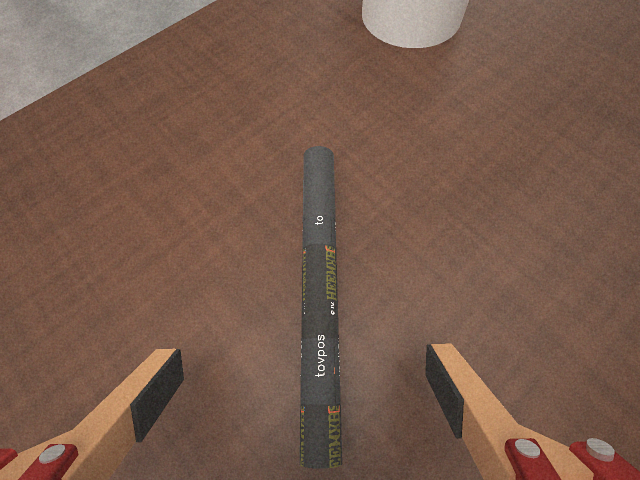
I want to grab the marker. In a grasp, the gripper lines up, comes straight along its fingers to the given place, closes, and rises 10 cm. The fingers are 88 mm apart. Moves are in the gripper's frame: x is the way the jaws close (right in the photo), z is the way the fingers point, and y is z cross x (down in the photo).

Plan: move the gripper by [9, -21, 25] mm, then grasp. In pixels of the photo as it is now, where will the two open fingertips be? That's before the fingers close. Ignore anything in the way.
[223, 285] and [432, 280]

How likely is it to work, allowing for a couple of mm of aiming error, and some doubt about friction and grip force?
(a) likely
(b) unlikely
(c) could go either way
b

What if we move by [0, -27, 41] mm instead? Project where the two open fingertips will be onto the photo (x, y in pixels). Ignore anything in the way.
[212, 261] and [402, 257]

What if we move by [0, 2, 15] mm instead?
[198, 348] and [414, 344]

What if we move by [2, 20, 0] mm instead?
[192, 411] and [428, 408]
